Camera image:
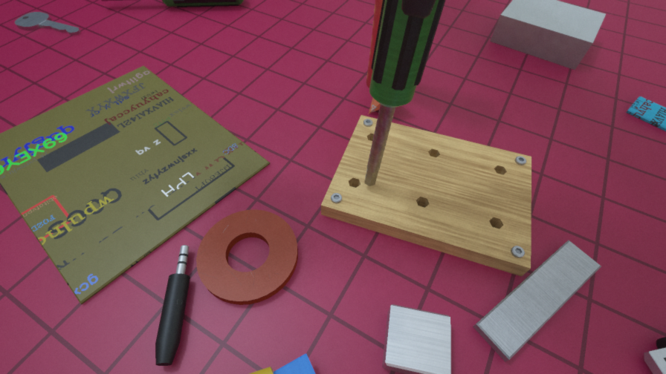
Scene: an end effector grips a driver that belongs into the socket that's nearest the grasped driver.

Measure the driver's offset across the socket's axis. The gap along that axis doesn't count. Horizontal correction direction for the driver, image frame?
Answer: left
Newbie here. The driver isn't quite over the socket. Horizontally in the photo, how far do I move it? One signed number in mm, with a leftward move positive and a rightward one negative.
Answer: +7 mm
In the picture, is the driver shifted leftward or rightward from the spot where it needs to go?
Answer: It's shifted rightward.
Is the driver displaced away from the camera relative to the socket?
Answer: No
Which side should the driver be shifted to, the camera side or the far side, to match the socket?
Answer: The far side, 1 mm.
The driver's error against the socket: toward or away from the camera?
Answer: Toward
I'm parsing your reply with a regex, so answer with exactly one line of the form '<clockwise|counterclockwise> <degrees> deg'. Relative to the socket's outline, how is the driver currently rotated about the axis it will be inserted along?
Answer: clockwise 18 deg
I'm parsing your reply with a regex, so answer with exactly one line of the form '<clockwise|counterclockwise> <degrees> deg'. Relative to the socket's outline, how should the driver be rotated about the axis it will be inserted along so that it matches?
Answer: counterclockwise 18 deg
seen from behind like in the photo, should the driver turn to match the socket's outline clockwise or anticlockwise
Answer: anticlockwise
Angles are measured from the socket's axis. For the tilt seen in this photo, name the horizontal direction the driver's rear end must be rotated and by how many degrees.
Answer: Left, 3°
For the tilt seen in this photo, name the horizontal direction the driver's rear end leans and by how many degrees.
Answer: Right, 3°
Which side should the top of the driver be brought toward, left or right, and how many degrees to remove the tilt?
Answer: Left, 3°
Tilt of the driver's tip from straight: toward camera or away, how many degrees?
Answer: Toward, 3°
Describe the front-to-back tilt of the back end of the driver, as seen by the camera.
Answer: Leaning away from the camera
